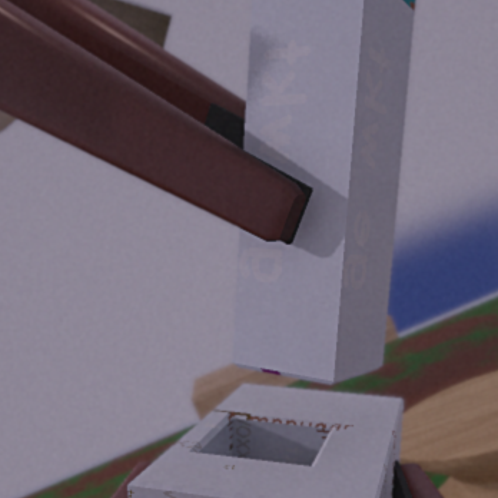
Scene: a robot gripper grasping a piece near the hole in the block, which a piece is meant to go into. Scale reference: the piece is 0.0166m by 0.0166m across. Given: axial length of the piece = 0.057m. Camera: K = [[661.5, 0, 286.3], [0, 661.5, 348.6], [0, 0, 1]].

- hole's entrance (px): (267, 436)
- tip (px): (309, 368)
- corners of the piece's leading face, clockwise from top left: (238, 367), (291, 356), (376, 370), (330, 384)
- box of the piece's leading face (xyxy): [238, 356, 376, 384]
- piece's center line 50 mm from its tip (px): (335, 13)
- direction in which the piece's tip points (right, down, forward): [-0.07, 0.98, 0.16]
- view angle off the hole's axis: 69°
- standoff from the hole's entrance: 12 mm
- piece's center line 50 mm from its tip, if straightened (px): (321, 5)
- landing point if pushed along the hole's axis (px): (306, 441)
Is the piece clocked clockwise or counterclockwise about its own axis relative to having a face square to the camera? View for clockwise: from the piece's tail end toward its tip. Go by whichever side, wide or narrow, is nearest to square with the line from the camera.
clockwise
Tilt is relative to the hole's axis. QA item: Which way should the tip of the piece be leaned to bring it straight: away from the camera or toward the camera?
The tip should be leaned 4° away from the camera.
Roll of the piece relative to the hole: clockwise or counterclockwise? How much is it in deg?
clockwise, 17°
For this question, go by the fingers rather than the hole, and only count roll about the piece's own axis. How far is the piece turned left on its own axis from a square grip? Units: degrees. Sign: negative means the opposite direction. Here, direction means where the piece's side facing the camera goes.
-2
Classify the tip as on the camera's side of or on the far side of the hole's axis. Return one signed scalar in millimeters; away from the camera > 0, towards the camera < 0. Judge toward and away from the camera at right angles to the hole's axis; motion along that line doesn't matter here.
-2
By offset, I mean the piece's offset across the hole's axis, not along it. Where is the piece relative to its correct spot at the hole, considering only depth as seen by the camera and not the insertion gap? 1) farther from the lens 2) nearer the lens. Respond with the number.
2
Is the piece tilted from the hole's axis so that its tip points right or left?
left
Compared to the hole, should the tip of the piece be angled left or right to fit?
Right.
